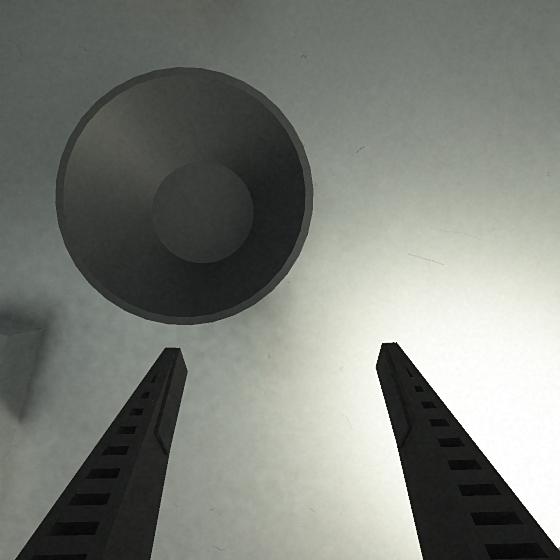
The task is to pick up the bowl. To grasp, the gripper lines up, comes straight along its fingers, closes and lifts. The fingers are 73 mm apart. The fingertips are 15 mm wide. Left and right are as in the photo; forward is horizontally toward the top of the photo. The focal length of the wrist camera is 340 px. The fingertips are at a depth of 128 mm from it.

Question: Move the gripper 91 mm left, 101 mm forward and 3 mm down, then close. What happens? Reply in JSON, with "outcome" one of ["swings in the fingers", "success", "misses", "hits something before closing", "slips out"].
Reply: {"outcome": "misses"}

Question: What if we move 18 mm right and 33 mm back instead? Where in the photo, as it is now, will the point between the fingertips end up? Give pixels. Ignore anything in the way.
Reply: [330, 444]

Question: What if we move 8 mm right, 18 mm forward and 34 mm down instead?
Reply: [296, 302]
